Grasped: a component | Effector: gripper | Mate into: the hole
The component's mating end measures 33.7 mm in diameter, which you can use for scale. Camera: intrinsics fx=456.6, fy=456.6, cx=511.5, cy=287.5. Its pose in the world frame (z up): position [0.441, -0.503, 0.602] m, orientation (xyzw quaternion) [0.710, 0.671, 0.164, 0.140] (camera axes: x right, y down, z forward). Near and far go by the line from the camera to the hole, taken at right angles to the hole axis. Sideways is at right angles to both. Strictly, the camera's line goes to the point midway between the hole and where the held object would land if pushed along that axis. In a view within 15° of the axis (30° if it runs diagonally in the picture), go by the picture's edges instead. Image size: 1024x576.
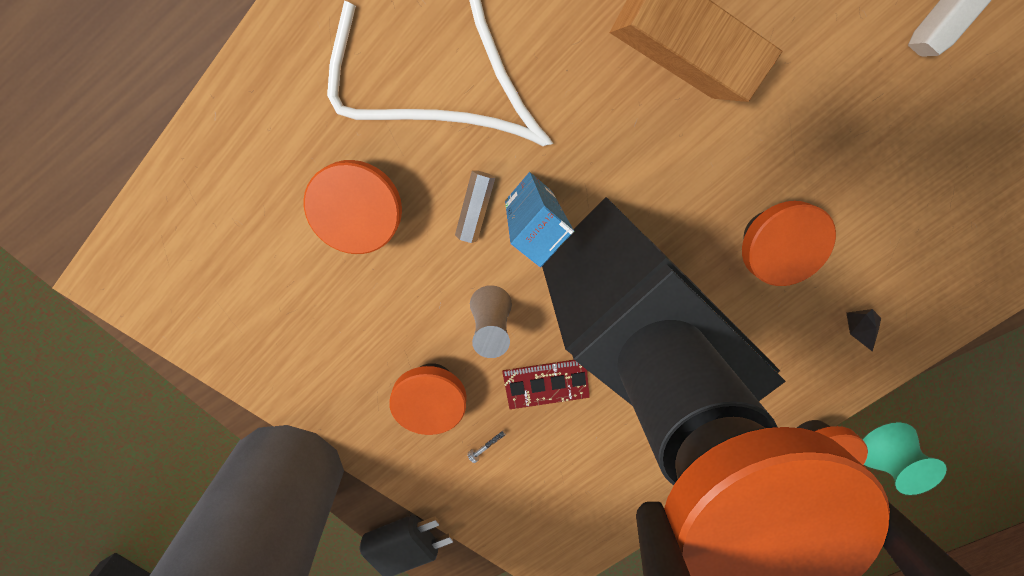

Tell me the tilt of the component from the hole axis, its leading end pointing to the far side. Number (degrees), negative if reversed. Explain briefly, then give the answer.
If it were straight, the component would be seen about 51° from end-on
It's seen about 47° from end-on
Its back end leans 51 - 47 = 4° to the near side, so its leading end points to the far side
Final answer: 4
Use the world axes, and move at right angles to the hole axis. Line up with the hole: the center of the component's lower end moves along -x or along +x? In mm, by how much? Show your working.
Move right ≈ -0.1 mm, along [-0.51, 0.86, 0.00]
Move to the far side ≈ 9.3 mm, along [0.86, 0.51, 0.00]
x: -0.1 × -0.51 + 9.3 × 0.86 = 8.0 mm
Final answer: +x, 8.0 mm
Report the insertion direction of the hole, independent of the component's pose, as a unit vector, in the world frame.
[0.00, 0.00, -1.00]
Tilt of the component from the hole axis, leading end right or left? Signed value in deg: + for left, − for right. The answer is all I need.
3
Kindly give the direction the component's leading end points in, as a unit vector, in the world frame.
[0.09, -0.01, -1.00]
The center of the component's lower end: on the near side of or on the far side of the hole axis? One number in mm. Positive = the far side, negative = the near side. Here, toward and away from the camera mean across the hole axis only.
-9.3
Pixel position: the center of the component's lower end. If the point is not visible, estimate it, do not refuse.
(723, 458)
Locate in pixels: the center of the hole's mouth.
(719, 451)
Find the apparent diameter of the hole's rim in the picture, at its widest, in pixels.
116 px
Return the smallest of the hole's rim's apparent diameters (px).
80 px
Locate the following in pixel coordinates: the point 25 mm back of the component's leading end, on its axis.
(778, 535)
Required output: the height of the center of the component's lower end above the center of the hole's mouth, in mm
10.3 mm
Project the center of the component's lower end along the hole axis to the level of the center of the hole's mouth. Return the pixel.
(707, 431)
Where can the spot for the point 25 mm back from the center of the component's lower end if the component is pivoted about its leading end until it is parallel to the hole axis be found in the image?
(775, 542)
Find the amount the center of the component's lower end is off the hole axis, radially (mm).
9.3 mm
